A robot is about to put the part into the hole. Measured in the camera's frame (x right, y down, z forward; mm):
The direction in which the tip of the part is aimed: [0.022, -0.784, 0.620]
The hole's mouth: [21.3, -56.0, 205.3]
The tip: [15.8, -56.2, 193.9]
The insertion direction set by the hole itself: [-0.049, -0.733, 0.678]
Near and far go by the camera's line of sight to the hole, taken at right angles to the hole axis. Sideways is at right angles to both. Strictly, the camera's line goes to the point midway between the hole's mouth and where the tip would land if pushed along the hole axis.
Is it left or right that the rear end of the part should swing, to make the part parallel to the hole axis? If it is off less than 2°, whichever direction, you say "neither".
Right
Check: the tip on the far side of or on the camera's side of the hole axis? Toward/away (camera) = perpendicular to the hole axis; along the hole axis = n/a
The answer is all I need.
Camera's side
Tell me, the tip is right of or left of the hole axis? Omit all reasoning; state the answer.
Left
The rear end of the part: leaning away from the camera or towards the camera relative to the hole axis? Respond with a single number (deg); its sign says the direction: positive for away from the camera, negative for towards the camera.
3
